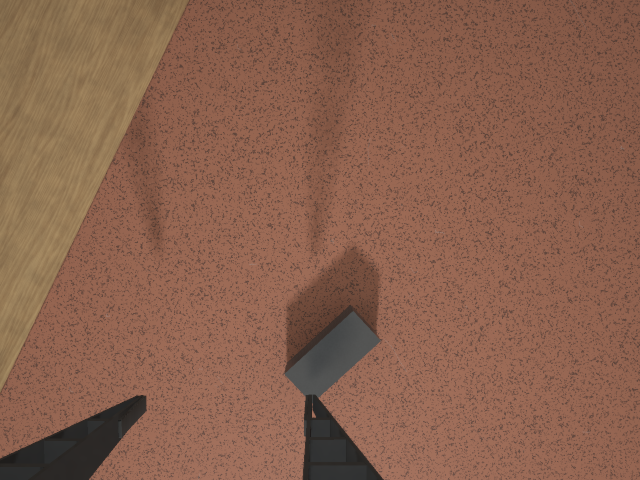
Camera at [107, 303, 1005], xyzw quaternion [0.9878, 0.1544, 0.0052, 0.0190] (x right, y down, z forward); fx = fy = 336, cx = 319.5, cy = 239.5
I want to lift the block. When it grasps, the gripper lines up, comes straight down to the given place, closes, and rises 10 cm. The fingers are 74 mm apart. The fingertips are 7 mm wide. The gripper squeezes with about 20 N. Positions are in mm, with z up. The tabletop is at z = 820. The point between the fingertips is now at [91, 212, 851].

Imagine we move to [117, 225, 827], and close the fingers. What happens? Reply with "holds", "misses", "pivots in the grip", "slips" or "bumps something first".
slips
